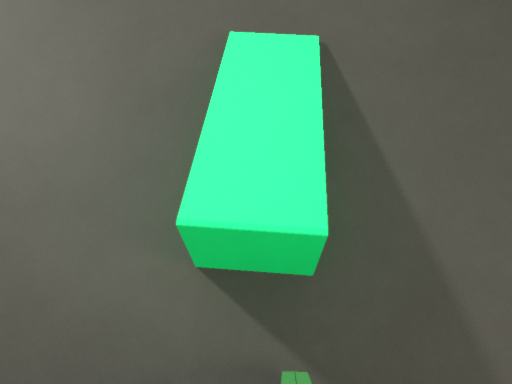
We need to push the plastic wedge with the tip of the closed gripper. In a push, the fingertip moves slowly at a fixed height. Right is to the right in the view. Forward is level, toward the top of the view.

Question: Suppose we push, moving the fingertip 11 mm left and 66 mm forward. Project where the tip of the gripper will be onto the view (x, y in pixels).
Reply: (259, 196)

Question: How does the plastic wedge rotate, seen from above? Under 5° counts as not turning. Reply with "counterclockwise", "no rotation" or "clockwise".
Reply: no rotation

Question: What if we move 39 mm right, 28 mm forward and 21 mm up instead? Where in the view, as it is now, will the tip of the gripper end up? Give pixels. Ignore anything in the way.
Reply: (423, 274)

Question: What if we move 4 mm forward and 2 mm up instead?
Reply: (294, 365)

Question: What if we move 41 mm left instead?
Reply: (168, 379)

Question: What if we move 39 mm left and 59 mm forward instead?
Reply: (187, 213)
